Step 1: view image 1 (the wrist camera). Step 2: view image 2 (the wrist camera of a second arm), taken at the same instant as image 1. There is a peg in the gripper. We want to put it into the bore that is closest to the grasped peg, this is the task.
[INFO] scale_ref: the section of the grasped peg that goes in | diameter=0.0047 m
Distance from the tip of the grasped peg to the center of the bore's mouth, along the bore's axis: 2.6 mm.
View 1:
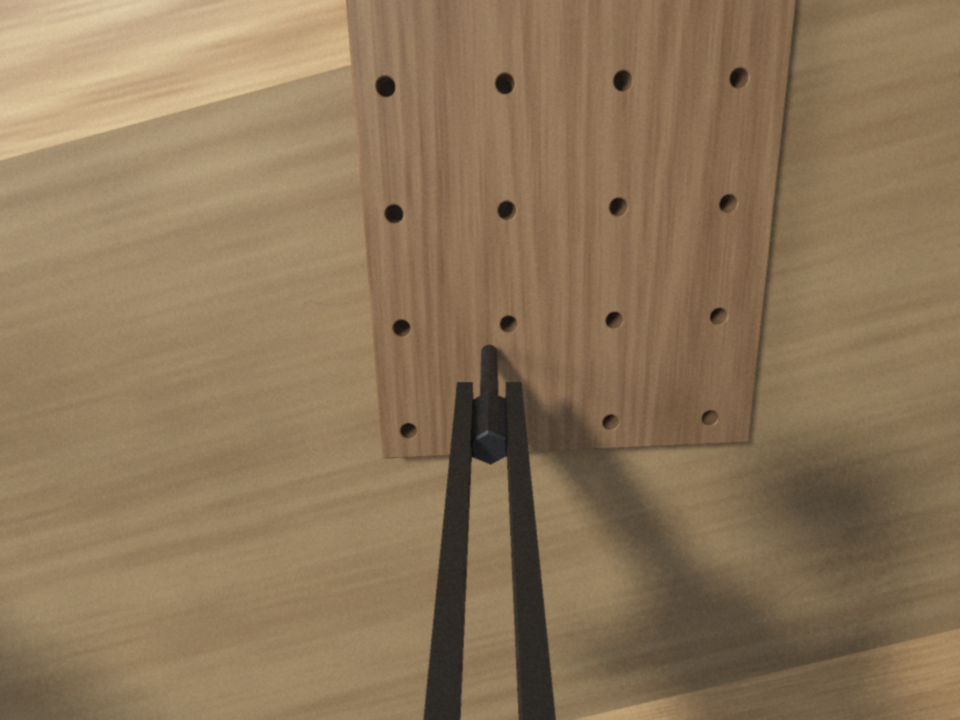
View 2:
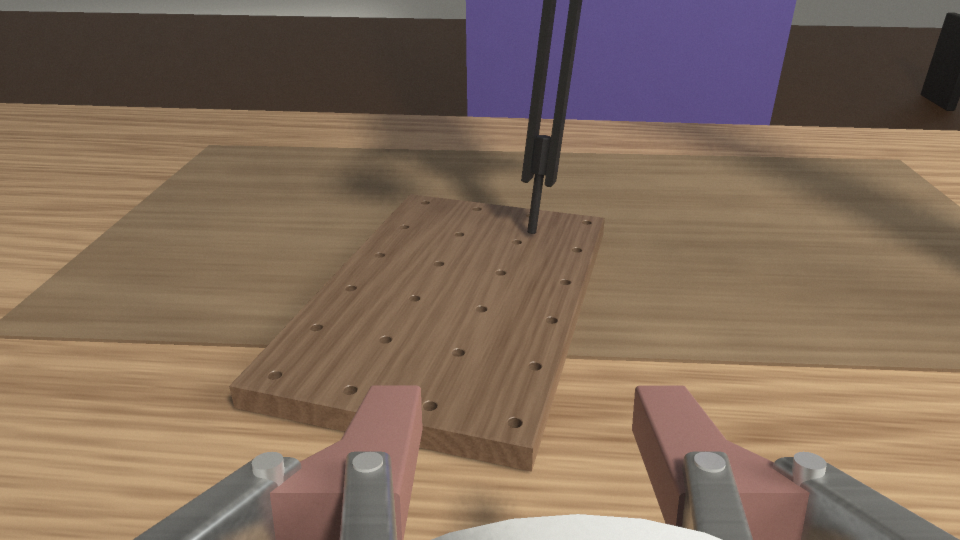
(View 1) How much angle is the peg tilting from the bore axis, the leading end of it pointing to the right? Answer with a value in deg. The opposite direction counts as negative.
6
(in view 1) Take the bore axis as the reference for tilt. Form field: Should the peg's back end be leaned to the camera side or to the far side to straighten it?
The back end should be leaned 8° to the camera side.
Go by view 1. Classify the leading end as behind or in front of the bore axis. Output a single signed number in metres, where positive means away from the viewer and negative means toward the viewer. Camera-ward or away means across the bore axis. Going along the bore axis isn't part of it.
0.0055
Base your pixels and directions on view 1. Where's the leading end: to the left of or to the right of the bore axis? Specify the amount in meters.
left, 0.0076 m
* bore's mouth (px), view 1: (508, 324)
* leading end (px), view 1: (489, 351)
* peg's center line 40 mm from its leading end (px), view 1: (489, 425)
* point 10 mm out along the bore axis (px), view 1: (512, 333)
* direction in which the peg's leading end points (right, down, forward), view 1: [0.01, -0.43, 0.90]
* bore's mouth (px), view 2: (516, 241)
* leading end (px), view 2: (531, 232)
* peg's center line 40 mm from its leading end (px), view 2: (541, 155)
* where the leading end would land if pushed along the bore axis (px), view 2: (531, 237)
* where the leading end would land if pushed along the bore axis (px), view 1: (488, 349)
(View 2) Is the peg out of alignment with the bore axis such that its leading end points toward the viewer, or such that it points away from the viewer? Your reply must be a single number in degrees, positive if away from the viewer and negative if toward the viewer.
-8
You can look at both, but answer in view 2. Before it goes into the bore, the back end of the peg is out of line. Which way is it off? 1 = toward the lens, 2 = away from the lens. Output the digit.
2
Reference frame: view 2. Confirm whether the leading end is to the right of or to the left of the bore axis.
right
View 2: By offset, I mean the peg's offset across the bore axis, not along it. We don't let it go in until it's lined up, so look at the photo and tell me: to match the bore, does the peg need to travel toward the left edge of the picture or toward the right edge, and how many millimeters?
Toward the left edge, 7.4 mm
